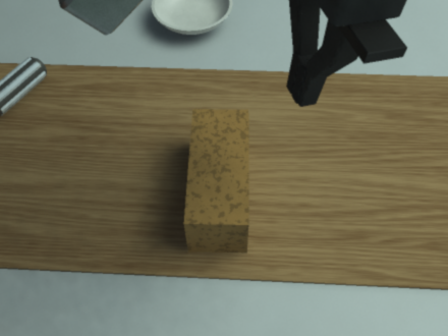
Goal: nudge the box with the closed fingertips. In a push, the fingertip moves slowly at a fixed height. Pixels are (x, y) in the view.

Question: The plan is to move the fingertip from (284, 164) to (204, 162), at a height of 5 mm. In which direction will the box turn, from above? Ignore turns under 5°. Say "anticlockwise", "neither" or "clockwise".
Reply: anticlockwise
